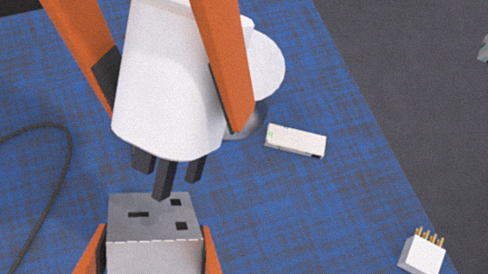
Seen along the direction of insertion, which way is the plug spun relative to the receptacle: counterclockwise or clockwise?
It's spun clockwise.
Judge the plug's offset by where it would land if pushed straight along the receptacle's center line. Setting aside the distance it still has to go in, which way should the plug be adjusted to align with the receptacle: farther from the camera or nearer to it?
Farther
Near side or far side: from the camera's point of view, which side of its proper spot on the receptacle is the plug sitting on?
Near side
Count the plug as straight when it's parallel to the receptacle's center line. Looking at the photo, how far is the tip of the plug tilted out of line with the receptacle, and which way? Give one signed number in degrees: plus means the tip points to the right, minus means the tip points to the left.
-11°
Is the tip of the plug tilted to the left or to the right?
The tip is tilted to the left.
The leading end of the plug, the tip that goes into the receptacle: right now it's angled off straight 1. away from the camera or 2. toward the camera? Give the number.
1
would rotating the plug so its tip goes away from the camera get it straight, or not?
no
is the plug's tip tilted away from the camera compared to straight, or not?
yes
